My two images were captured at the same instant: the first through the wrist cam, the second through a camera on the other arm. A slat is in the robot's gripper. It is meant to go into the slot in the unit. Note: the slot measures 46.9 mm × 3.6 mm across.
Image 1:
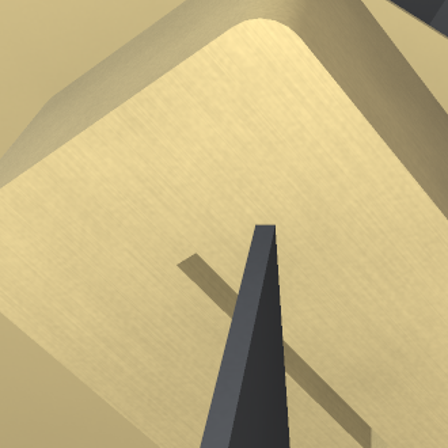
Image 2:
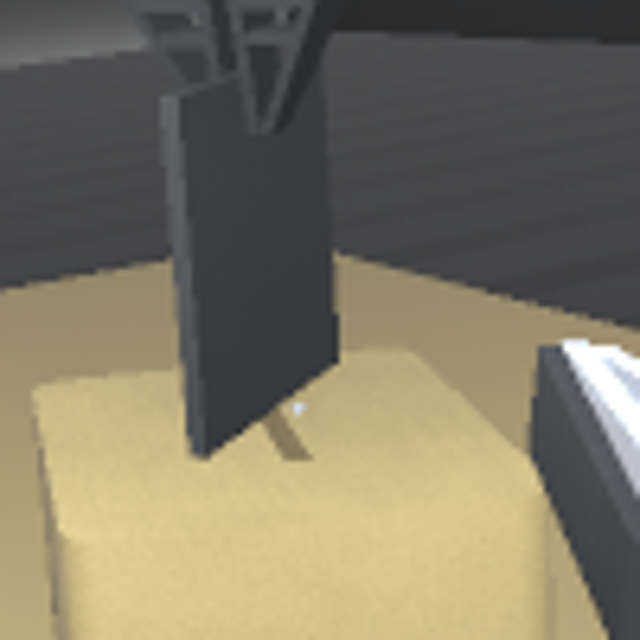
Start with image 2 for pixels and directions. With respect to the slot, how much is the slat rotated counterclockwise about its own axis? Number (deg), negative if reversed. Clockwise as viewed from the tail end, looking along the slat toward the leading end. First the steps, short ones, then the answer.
Across its leading end, its midline runs from [261, 406] to [278, 407]
Matched to the slot, that would run from [261, 408] to [279, 405]
So it's rolled about 35° clockwise
Answer: -35
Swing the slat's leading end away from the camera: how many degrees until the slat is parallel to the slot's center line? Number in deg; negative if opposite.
-1
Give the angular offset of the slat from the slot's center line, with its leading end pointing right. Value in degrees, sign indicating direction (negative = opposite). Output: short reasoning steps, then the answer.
Leading end at [270, 407]
30 mm back along its center line: [255, 202]
If it were straight, that would be at [257, 201]
The difference has a component of 1.9 px left
At about 7.18 px/mm, that's 1.9 / 7.18 = 0.3 mm
Its tail end leans asin(0.3 / 30) = 1° that way, so its leading end points right
Answer: 1
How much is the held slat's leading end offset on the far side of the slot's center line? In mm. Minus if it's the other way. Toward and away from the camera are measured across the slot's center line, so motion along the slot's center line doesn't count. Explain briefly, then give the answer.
Image 2: leading end at [270, 407], slot at [268, 412]
Image 1: leading end at [275, 355], slot at [290, 361]
Let g be the gap along the axis, d the offset away from image 2's camera, and s the offset to the right in image 2
s ≈ 0.3 mm
In image 2 it looks 0.8 mm out along the axis: 0.96 g + 0.29 d = 0.8
In image 1 it looks -2.3 mm across the axis (right is positive): 0.57 d - 0.82 s = -2.3
Solving: g = 1.9 mm, d = -3.6 mm
Answer: -3.6
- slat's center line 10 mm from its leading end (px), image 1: [266, 409]
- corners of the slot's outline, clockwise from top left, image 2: [230, 373], [253, 371], [312, 459], [285, 462]
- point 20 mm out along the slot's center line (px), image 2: [259, 278]
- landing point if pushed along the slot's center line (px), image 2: [270, 419]
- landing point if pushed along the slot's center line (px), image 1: [276, 346]
